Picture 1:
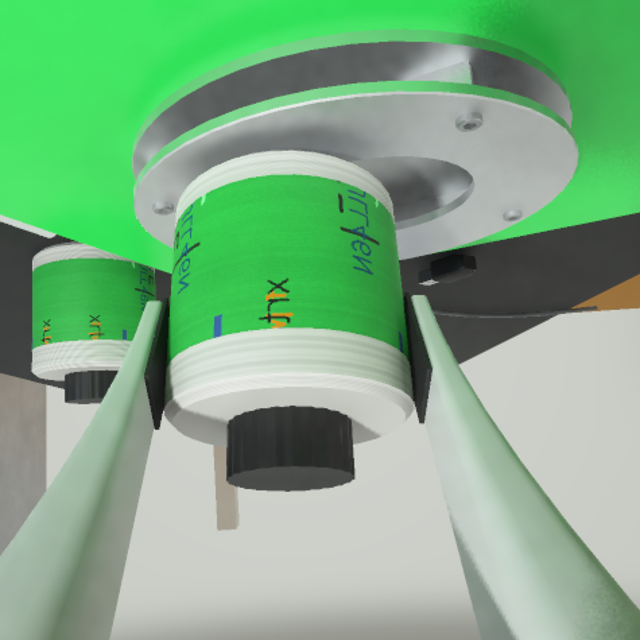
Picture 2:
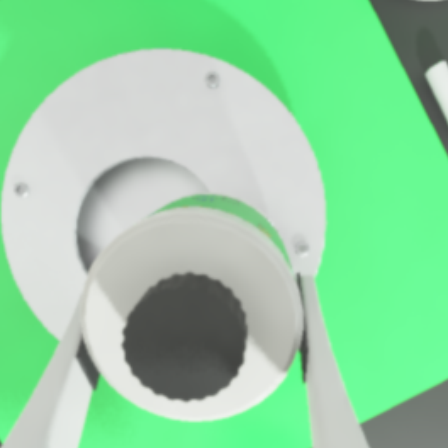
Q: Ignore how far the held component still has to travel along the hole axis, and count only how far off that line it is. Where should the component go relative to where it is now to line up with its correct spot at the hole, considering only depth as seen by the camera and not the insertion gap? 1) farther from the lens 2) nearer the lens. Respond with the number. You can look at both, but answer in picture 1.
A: 1
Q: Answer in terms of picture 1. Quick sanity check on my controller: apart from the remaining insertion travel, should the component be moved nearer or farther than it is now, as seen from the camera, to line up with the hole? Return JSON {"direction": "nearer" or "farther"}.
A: {"direction": "farther"}
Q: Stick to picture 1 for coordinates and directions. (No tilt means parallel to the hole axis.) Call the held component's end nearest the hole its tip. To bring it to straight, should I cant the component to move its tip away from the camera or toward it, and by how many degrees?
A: Tip toward the camera, 13.8°
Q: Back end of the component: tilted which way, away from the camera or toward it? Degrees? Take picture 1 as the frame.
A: Toward the camera, 13.8°
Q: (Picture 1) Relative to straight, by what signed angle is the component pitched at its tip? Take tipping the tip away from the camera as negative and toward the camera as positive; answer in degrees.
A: -13.8°
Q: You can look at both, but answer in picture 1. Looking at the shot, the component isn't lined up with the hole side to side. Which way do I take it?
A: Right
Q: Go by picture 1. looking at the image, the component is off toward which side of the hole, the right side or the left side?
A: the left side
